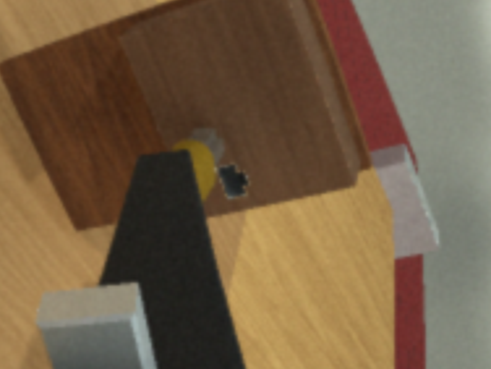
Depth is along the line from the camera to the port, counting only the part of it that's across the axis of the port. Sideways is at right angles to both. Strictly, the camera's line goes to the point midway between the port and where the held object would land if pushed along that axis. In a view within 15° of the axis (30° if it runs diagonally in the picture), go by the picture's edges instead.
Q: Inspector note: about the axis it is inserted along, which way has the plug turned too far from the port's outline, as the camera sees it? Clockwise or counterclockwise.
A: clockwise
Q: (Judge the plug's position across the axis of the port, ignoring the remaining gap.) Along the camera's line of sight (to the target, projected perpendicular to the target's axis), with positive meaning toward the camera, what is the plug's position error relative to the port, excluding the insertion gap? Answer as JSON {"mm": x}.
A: {"mm": 10.7}
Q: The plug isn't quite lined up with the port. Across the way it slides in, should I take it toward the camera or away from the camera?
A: away
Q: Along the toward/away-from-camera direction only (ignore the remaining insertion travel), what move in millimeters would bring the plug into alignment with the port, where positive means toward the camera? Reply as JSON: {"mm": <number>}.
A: {"mm": -10.7}
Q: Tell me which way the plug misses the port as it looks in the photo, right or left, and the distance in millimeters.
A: Left, 12.9 millimeters
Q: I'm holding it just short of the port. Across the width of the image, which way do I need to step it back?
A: To the right.
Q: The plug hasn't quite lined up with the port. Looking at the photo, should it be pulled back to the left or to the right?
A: It should be pulled back to the right.
